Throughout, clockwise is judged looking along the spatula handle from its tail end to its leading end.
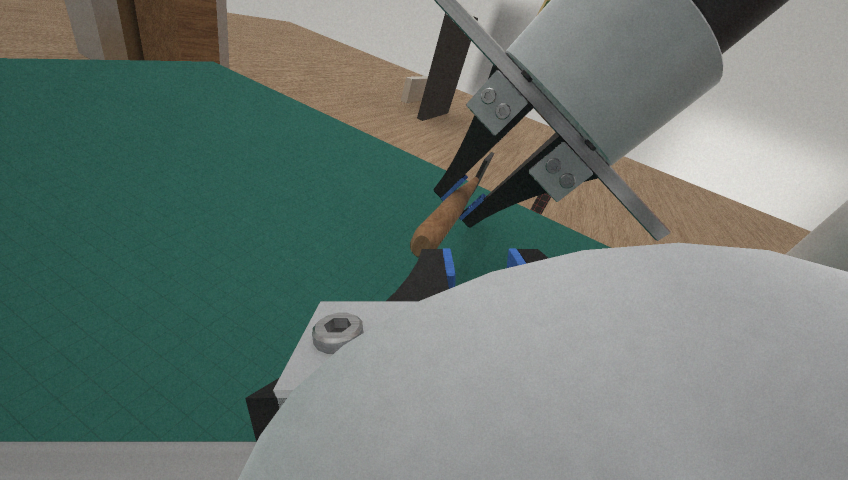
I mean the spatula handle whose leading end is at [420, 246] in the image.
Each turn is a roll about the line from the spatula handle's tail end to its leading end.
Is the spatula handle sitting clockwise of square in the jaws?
yes
